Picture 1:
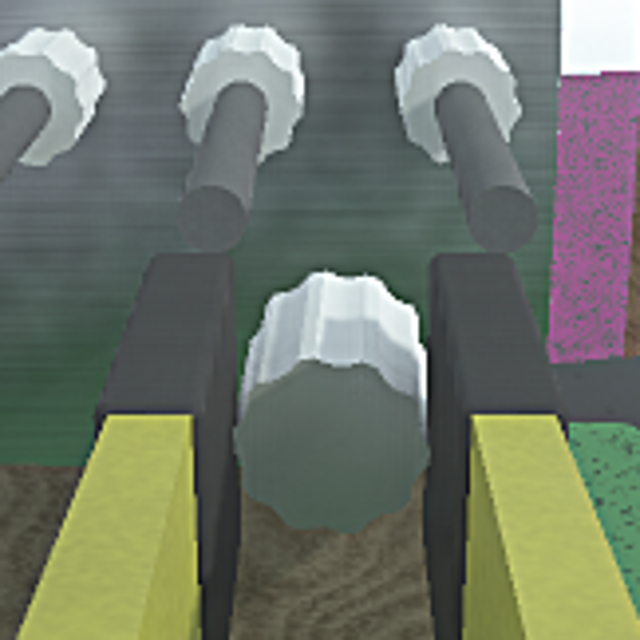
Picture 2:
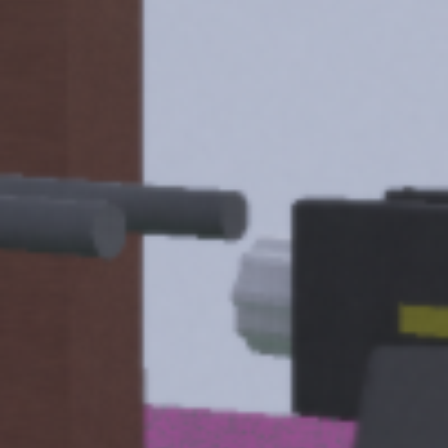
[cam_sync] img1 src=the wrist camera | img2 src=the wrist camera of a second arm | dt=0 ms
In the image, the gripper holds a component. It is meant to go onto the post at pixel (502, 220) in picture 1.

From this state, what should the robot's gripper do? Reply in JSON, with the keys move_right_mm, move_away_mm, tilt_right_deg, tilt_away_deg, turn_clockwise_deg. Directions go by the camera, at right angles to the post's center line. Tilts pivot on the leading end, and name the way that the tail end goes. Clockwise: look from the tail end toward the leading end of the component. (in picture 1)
{"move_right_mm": 16.7, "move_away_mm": -4.6, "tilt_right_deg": 3, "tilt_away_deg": -1, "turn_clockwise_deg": 0}
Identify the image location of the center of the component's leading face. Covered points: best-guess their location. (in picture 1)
[338, 352]
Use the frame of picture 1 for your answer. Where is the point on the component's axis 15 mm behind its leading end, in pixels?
[331, 431]
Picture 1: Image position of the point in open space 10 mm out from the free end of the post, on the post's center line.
[515, 253]
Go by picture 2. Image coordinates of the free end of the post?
[235, 216]
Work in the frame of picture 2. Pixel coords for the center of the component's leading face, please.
[267, 293]
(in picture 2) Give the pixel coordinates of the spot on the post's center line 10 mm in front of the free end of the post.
[300, 220]
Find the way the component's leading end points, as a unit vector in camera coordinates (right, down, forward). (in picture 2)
[-0.88, -0.15, 0.45]
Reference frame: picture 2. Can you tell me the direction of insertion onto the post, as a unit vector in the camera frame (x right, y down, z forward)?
[-0.90, -0.11, 0.42]
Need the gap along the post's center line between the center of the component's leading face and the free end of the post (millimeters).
14.7 mm
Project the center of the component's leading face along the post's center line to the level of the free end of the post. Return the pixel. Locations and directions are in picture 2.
[167, 283]
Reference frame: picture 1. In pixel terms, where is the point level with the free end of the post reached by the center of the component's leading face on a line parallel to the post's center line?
[338, 295]
